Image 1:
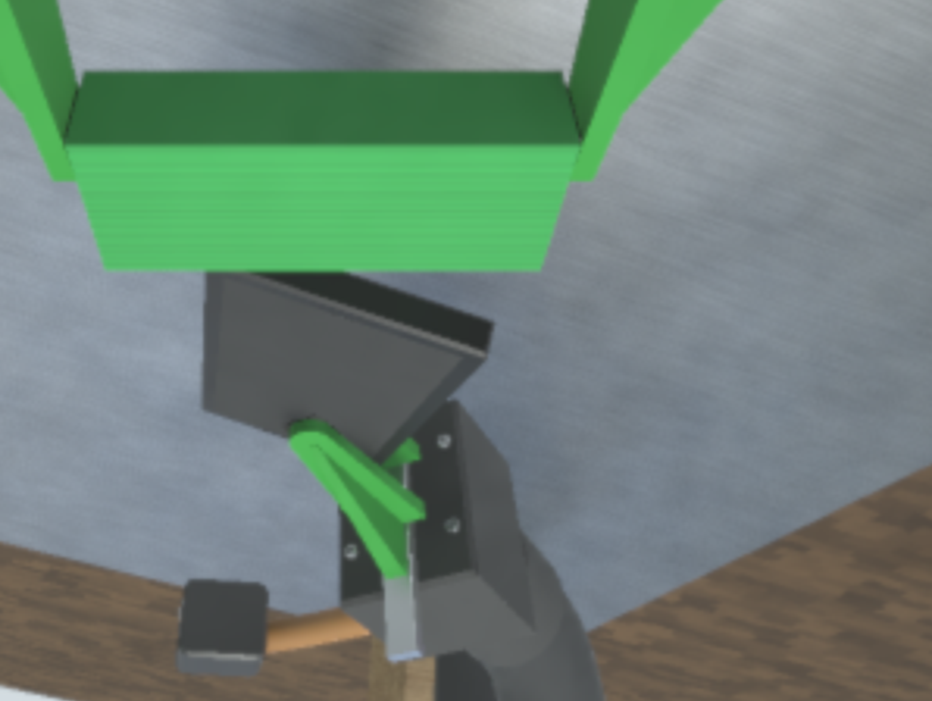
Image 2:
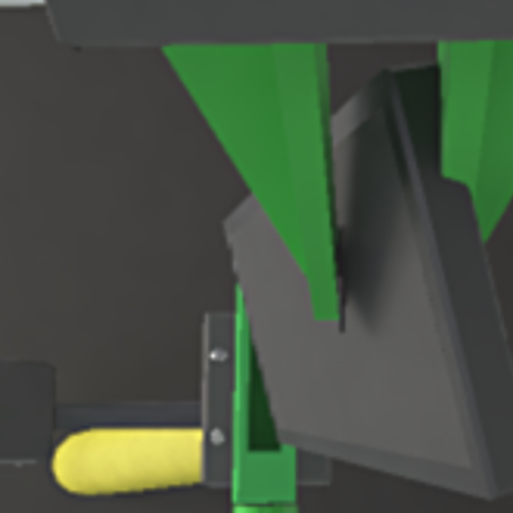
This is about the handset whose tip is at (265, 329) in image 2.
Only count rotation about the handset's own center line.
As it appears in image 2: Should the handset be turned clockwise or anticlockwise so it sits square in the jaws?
Clockwise

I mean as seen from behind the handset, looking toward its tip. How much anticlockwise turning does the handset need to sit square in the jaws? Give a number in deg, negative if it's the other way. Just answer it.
-14

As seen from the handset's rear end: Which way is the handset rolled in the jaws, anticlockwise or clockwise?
Anticlockwise

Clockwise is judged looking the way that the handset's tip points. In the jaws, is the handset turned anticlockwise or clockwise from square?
Anticlockwise

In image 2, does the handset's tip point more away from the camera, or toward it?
Away
